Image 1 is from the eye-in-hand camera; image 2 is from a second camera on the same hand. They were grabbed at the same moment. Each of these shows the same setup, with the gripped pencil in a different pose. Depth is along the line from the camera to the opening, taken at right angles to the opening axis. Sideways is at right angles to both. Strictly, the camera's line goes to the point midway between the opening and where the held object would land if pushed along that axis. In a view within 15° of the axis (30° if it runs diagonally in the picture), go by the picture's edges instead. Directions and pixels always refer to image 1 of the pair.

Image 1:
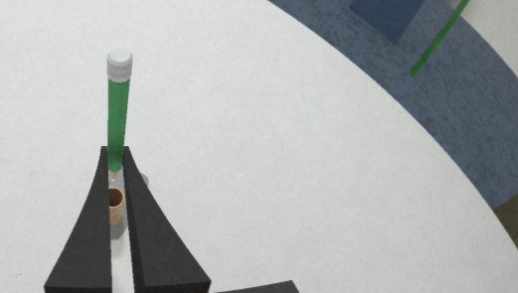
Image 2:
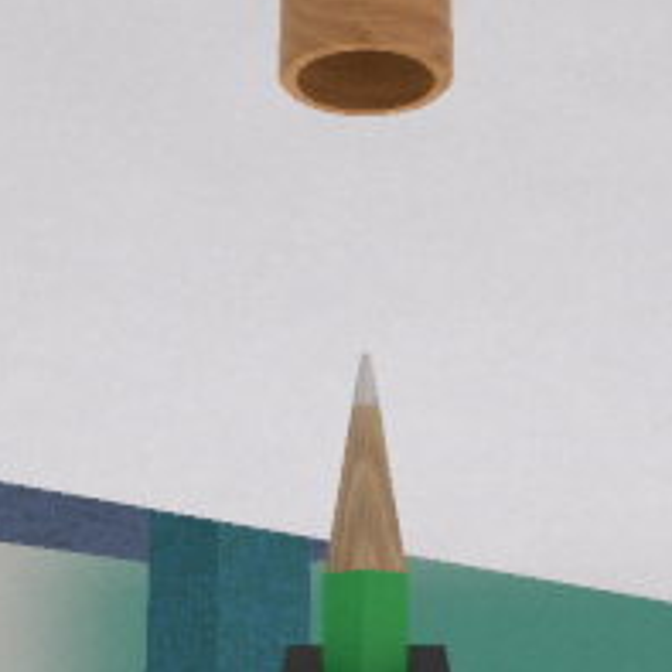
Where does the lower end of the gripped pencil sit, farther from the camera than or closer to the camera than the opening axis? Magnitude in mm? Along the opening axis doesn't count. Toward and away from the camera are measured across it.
0.0 mm
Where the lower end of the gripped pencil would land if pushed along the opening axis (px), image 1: (112, 197)

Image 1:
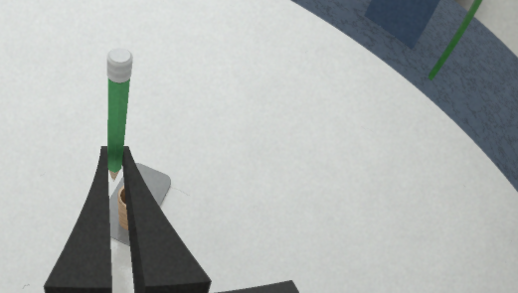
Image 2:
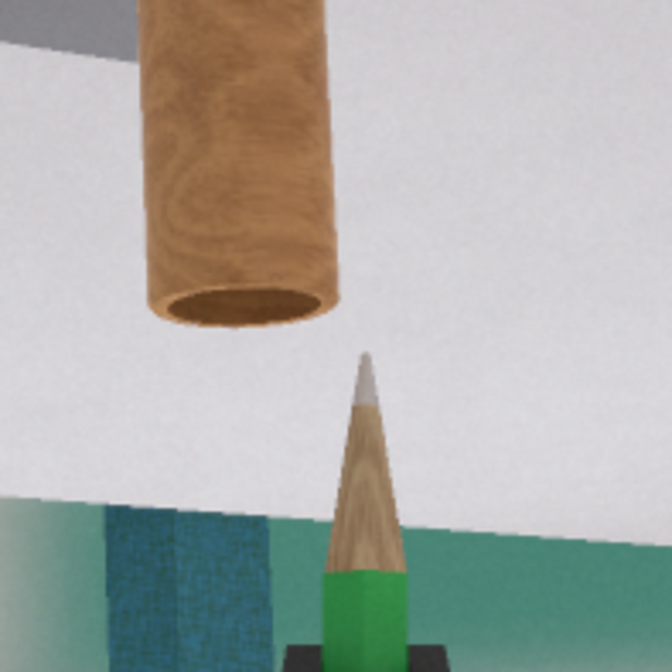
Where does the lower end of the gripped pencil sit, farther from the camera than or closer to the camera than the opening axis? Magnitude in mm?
Farther, 8.7 mm
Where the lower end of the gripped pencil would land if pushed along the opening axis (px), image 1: (113, 183)

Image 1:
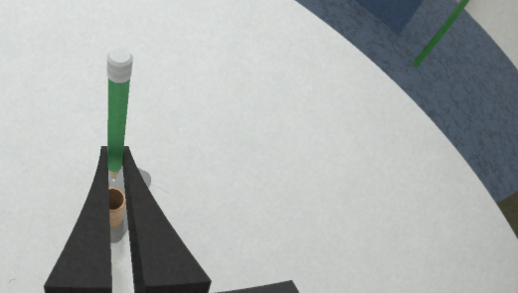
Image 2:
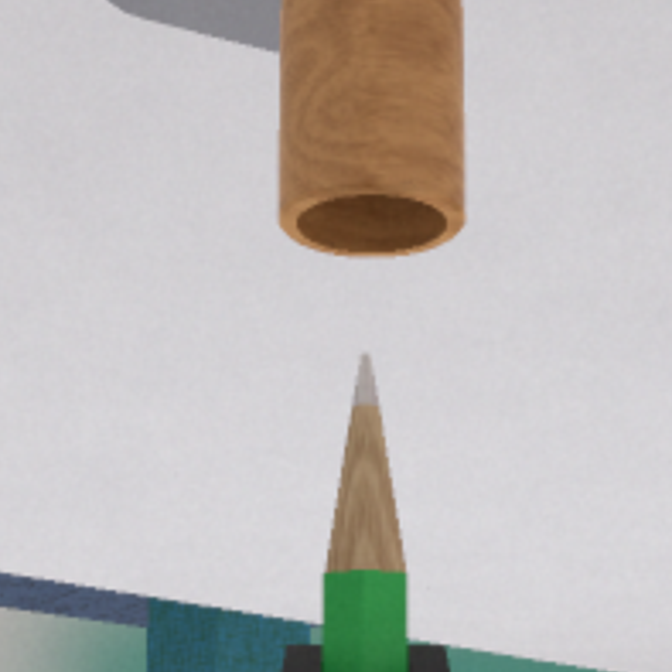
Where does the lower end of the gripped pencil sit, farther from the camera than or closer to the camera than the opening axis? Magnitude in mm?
Farther, 8.6 mm
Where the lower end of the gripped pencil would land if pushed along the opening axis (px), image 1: (113, 186)

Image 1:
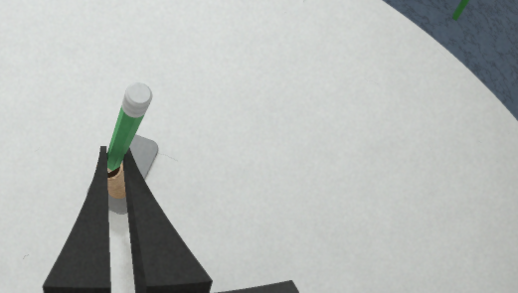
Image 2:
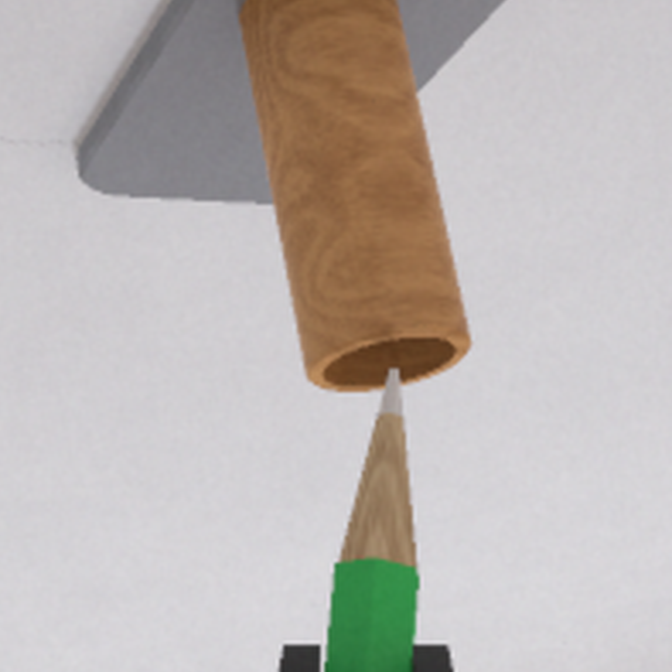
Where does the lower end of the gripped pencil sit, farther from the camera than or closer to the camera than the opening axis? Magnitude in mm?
Closer, 3.7 mm
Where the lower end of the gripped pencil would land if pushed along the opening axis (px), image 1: (109, 173)

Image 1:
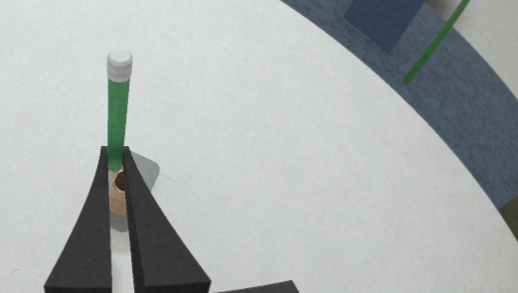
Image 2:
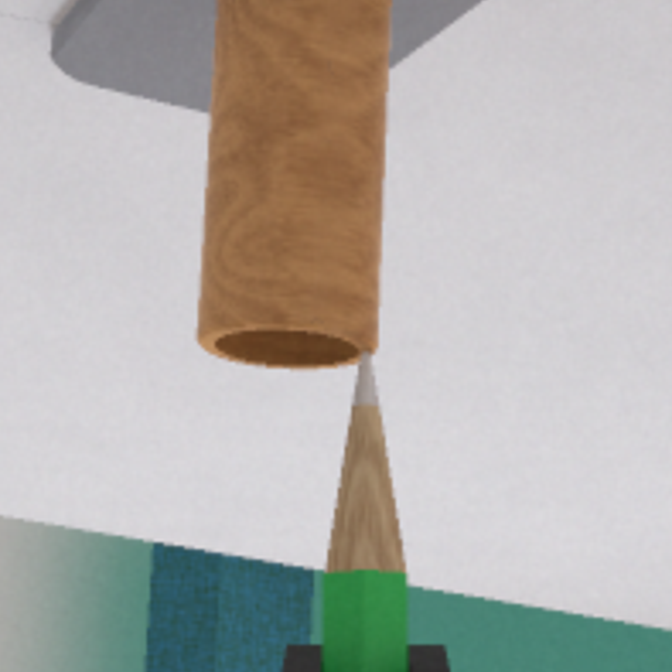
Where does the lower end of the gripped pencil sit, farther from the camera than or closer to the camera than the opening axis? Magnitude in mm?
Closer, 1.5 mm
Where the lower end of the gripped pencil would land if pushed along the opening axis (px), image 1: (113, 181)

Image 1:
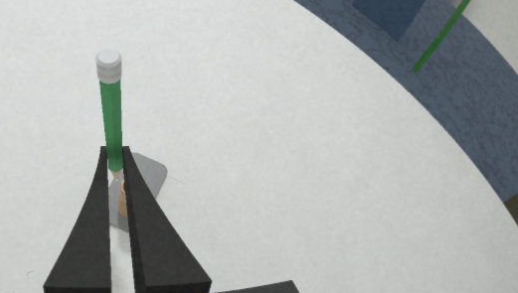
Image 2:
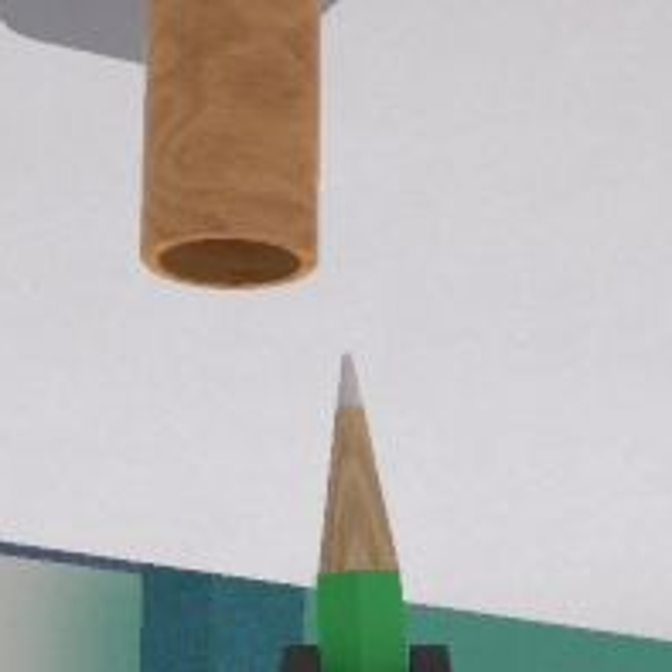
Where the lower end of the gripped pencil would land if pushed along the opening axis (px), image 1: (116, 186)
